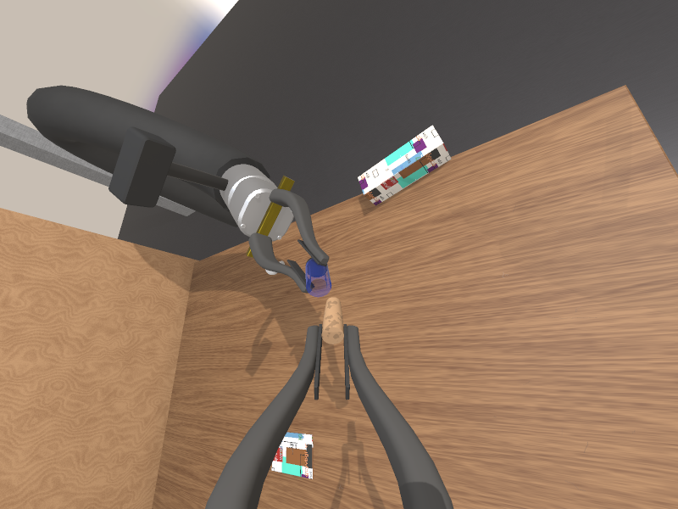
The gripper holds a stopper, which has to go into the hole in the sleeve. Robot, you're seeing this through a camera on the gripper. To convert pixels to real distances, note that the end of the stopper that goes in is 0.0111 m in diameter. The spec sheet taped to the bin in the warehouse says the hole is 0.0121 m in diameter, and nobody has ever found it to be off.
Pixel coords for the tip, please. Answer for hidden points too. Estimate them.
(333, 303)

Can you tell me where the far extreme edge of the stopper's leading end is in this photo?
(334, 308)

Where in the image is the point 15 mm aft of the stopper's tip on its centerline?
(333, 319)

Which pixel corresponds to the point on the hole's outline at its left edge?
(310, 287)

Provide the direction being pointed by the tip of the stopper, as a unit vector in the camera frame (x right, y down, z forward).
[-0.01, -0.45, 0.90]

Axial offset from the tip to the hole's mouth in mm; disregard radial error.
24.7 mm

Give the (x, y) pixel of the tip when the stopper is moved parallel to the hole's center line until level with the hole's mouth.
(329, 283)

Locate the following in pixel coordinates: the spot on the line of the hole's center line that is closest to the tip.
(321, 306)

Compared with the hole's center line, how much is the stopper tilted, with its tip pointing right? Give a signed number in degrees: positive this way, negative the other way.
7

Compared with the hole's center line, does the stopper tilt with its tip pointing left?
No

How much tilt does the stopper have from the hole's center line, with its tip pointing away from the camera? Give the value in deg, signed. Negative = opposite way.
-3

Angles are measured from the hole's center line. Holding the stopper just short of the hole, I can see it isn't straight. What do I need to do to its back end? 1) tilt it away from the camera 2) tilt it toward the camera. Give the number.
2

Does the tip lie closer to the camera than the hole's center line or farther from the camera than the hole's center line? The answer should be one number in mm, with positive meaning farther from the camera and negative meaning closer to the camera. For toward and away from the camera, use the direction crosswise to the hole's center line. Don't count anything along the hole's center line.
-0.7

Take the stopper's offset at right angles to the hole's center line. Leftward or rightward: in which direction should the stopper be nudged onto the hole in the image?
Leftward

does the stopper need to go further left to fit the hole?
yes
